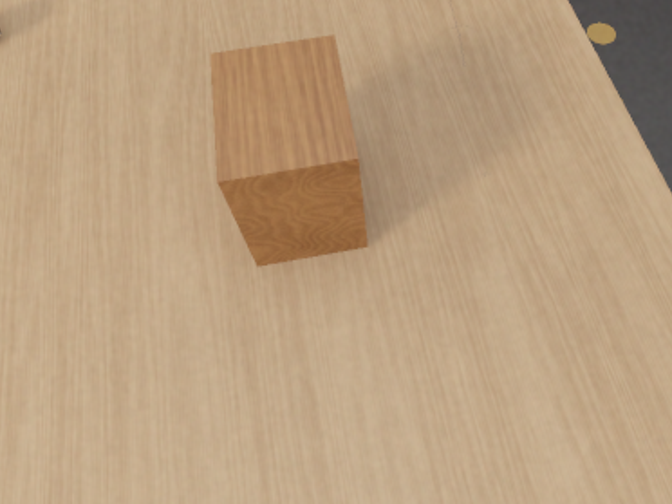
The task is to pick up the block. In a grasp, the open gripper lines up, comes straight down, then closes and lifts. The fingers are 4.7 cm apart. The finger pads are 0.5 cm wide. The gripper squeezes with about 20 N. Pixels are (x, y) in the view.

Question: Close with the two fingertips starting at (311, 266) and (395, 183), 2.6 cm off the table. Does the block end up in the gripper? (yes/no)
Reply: no
